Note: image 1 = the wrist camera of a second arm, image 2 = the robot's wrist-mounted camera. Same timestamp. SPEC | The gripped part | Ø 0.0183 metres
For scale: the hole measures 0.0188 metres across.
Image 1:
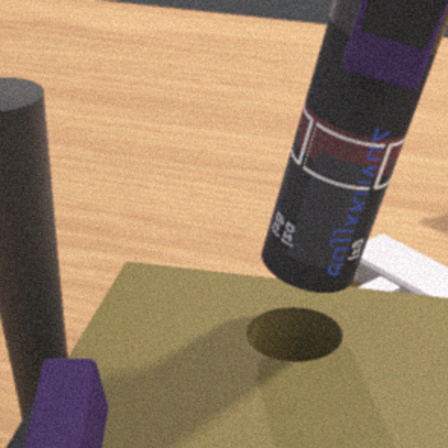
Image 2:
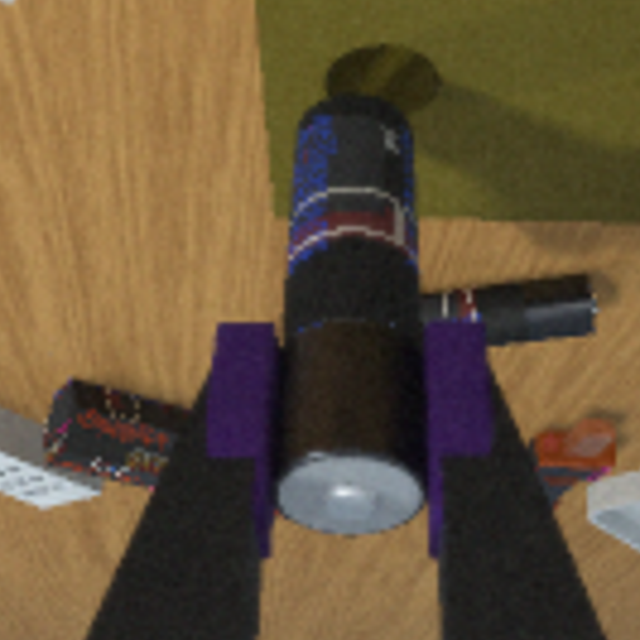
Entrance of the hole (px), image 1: (294, 333)
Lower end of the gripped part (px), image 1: (307, 266)
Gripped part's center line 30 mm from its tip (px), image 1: (355, 120)
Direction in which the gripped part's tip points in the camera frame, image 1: [-0.24, 0.74, 0.62]
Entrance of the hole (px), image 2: (382, 83)
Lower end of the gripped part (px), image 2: (354, 138)
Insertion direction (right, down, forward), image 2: [0.01, -0.90, 0.43]
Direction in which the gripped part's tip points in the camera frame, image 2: [0.03, -0.78, 0.63]
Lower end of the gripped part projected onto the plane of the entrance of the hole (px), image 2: (353, 78)
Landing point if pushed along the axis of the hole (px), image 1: (304, 321)
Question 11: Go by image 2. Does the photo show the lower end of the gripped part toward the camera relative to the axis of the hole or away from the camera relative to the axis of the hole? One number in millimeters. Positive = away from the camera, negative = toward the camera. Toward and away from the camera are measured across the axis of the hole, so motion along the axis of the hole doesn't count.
-1.4
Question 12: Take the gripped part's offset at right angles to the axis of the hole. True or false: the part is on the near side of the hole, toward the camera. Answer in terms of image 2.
True
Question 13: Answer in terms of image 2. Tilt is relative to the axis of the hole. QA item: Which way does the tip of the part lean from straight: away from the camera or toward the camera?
The tip leans 13° away from the camera.
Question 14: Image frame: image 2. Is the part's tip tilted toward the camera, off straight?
No.
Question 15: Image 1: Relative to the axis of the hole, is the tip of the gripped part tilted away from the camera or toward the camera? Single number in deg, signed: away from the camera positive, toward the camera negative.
1
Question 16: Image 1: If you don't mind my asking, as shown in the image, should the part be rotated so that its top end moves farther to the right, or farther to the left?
Its top end should move 13° farther to the left.
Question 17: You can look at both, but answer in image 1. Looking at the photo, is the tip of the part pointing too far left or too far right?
It's pointing too far left.
